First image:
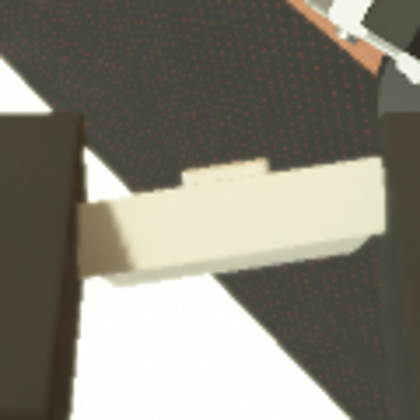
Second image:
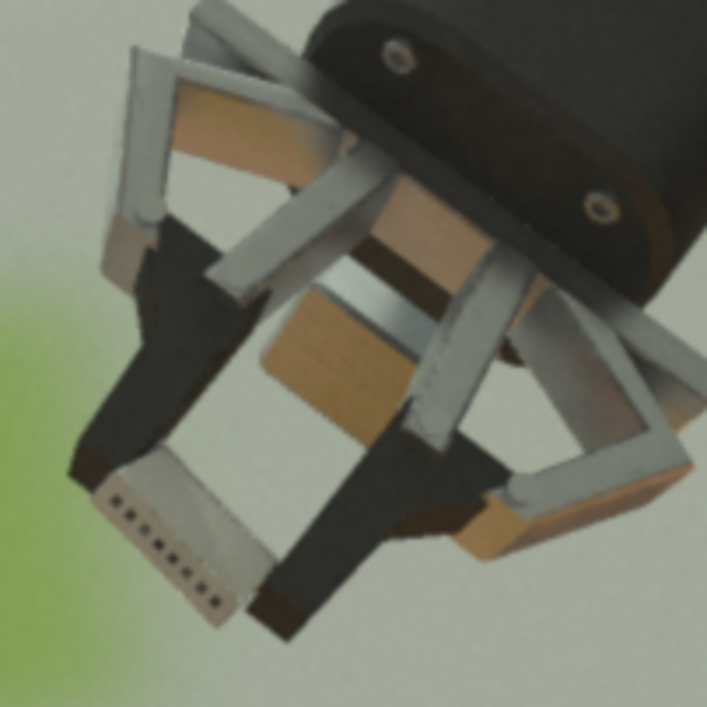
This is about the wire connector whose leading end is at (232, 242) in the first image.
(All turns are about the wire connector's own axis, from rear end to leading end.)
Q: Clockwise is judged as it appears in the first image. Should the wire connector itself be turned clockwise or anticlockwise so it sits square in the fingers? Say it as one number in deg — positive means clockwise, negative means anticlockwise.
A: +8
